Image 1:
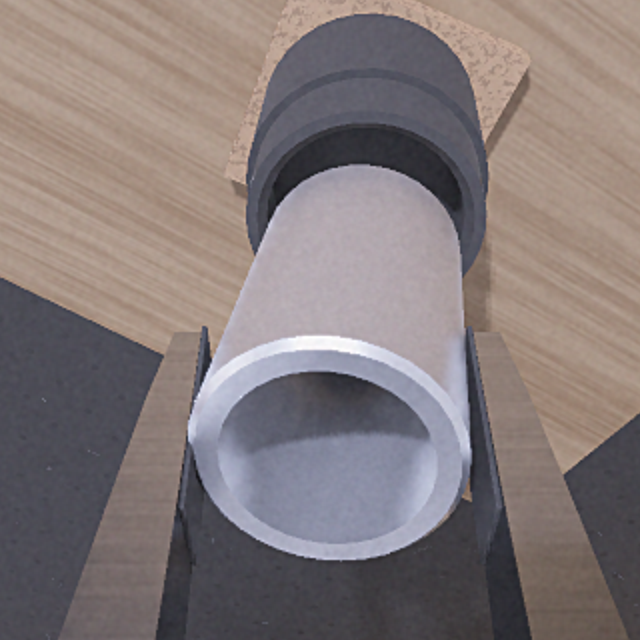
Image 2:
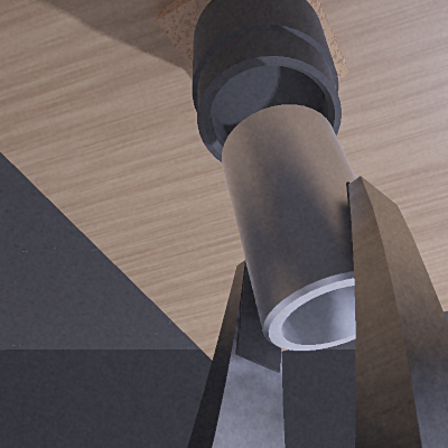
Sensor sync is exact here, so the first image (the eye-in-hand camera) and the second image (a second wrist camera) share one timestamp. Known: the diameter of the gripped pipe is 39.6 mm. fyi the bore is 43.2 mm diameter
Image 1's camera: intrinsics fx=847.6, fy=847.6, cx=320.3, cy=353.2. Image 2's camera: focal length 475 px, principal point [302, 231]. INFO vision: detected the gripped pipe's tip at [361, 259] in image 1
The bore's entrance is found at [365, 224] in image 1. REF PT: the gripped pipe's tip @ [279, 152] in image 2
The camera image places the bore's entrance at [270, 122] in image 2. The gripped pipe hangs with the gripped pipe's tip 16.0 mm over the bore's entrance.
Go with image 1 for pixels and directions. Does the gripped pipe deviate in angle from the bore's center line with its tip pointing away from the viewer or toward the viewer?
away

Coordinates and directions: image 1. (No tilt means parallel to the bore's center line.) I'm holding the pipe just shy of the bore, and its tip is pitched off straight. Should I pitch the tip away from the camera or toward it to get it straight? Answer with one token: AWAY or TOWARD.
TOWARD

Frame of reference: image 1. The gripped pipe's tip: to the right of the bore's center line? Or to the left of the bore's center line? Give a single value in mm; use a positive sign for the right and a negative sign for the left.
-0.6

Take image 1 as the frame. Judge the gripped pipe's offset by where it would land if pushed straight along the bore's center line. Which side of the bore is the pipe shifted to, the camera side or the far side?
The camera side, 1.5 mm.

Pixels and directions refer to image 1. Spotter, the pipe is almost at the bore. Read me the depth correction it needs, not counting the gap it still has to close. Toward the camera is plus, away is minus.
-1.5 mm

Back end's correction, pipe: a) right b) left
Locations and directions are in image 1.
a

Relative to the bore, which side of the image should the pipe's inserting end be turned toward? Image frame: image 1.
Left

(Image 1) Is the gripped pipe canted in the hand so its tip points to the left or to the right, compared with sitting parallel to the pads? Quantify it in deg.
right, 7°
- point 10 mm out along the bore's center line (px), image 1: [364, 249]
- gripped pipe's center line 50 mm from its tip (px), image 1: [336, 402]
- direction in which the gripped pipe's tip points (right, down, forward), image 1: [0.12, -0.53, 0.84]
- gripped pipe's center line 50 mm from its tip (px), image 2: [321, 272]
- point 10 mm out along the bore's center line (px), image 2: [273, 140]
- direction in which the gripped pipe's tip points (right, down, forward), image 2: [-0.27, -0.77, 0.58]
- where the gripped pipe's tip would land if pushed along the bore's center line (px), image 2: [274, 123]
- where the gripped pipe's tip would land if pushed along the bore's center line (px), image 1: [362, 218]

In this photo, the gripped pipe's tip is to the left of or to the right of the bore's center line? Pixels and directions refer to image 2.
right
